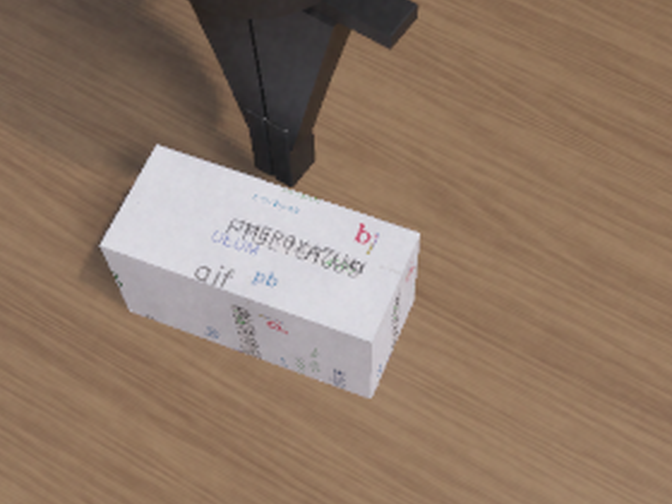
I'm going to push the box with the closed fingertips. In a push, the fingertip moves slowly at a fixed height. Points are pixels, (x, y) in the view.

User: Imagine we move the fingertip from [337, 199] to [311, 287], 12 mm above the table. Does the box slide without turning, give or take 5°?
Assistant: No
